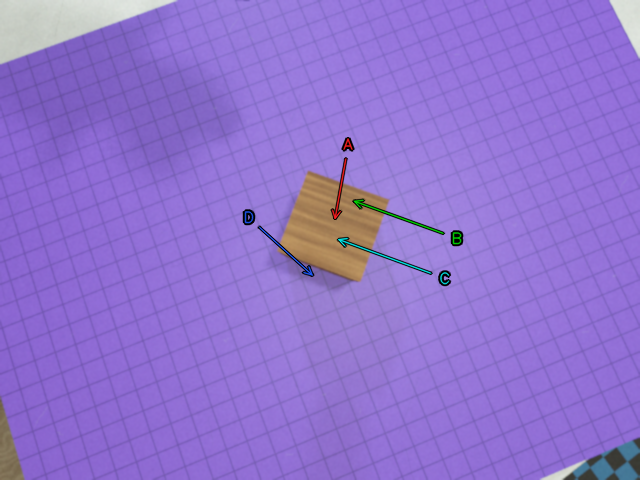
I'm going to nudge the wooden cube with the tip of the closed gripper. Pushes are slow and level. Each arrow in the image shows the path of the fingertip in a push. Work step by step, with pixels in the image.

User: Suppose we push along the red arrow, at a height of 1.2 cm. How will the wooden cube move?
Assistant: Center of mass: (332, 230)
Path: (345, 158) to (335, 218)
The line of the push goes through the center of mass.
That leaves almost no lever to turn it.
Answer: It slides along with almost no turn.
